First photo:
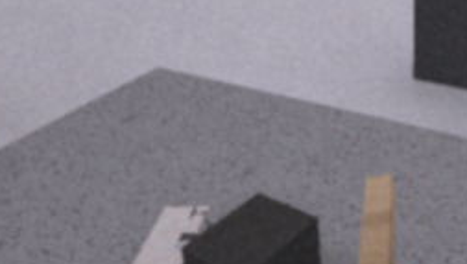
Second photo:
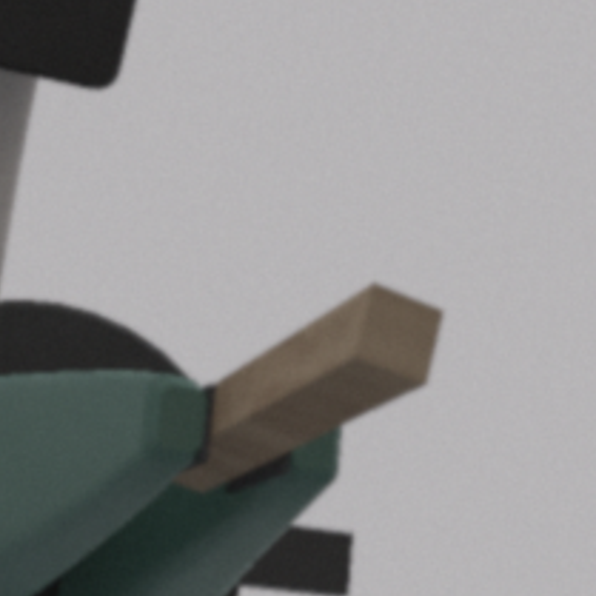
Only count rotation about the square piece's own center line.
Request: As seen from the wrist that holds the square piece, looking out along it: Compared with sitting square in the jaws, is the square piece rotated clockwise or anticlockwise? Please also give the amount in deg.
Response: Anticlockwise, 11°
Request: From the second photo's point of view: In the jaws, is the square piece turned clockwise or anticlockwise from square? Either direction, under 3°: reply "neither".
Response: Clockwise
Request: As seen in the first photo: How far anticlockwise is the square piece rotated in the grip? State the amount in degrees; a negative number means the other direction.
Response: 11
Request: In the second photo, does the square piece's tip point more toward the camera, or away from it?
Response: Toward
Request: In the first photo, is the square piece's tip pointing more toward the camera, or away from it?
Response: Away
